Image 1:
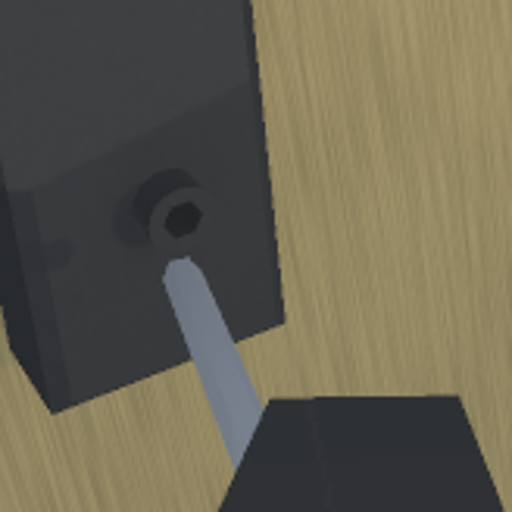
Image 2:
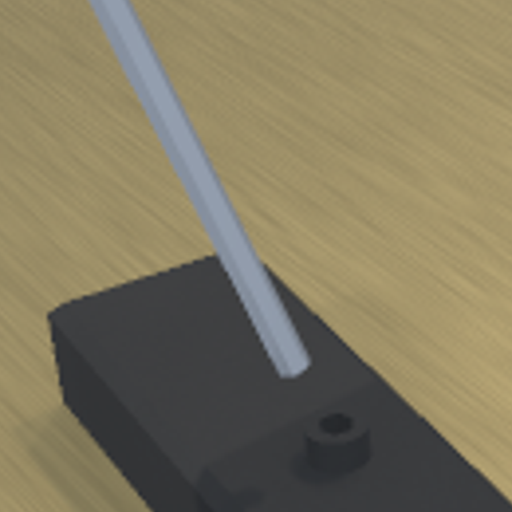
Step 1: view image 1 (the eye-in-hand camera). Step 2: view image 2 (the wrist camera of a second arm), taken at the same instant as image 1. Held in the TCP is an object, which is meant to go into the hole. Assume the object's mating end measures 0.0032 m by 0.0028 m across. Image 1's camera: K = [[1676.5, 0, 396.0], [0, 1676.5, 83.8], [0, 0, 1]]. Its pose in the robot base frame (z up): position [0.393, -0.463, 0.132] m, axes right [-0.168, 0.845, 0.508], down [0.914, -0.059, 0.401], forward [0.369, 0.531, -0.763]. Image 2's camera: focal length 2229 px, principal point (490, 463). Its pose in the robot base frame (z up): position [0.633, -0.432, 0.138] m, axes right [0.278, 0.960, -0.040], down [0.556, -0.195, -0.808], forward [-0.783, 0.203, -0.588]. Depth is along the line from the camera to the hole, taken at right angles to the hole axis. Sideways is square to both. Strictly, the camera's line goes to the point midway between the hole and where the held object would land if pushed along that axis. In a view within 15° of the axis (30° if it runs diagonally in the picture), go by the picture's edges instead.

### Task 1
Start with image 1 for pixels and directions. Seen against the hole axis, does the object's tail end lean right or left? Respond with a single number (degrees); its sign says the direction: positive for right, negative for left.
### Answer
-6
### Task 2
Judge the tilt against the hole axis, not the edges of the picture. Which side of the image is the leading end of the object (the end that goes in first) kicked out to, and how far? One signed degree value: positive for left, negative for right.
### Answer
-6°
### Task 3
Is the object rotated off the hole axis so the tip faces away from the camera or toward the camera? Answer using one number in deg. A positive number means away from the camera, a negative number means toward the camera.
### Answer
20
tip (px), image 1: (181, 274)
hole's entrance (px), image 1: (182, 219)
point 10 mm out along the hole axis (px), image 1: (232, 276)
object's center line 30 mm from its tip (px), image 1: (243, 423)
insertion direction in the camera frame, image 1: [-0.51, -0.40, 0.76]
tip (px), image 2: (295, 369)
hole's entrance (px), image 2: (336, 424)
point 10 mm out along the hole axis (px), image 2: (327, 336)
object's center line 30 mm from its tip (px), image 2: (151, 84)
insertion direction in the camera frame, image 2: [0.04, 0.81, 0.59]
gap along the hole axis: 7.5 mm
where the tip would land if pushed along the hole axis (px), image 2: (303, 435)
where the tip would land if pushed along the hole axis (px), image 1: (145, 231)
